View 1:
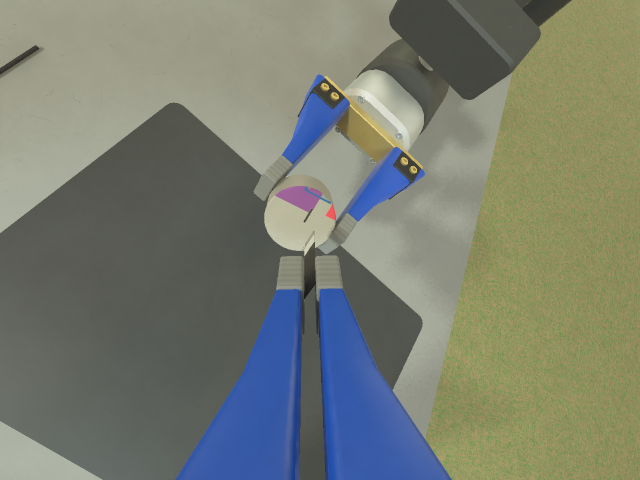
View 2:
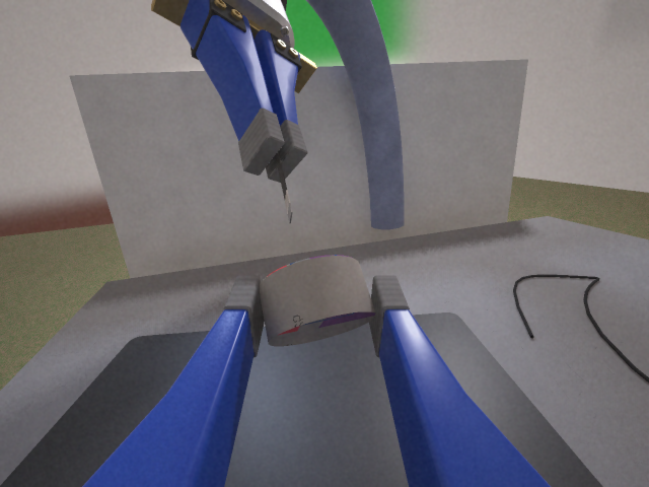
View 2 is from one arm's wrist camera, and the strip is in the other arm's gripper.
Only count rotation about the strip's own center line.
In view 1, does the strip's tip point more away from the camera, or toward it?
away
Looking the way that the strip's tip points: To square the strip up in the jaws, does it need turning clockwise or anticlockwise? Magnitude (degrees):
anticlockwise, 30 degrees
